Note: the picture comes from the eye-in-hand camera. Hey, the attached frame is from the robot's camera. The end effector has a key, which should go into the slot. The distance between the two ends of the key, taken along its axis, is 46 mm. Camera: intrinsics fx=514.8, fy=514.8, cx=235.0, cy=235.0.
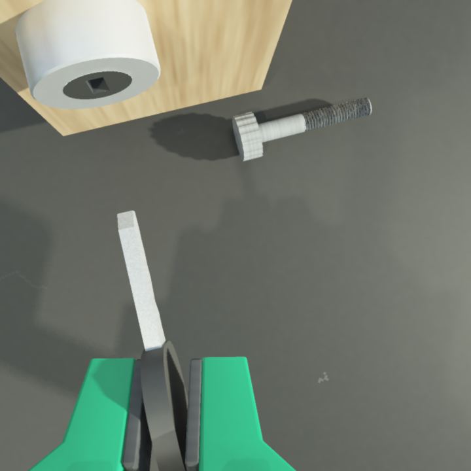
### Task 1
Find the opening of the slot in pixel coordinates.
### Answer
[98, 85]
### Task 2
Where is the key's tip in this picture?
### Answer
[126, 212]
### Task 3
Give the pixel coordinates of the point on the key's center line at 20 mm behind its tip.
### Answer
[151, 327]
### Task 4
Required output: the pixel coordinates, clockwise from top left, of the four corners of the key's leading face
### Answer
[117, 214], [132, 210], [134, 211], [119, 215]
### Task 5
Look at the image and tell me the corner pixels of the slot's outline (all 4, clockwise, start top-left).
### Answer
[85, 80], [102, 76], [109, 90], [93, 94]
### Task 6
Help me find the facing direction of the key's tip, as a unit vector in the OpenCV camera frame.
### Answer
[-0.23, -0.97, 0.05]
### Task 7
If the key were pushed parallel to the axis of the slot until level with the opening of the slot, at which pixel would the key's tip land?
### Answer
[91, 77]
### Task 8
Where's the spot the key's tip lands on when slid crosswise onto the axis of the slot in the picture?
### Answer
[130, 214]
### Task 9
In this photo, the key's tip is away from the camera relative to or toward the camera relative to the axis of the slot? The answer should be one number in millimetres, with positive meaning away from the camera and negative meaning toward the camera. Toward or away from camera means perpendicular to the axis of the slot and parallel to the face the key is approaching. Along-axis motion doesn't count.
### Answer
-4.1
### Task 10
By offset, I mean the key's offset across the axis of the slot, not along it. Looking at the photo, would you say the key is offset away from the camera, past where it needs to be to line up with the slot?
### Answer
No
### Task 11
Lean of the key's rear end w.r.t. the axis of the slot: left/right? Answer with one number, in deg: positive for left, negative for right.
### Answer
1.5
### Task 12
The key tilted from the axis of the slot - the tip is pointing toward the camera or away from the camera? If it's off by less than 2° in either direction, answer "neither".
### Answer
neither
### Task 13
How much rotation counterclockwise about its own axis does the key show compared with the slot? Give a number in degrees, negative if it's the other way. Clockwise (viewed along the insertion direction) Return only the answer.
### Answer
2.4
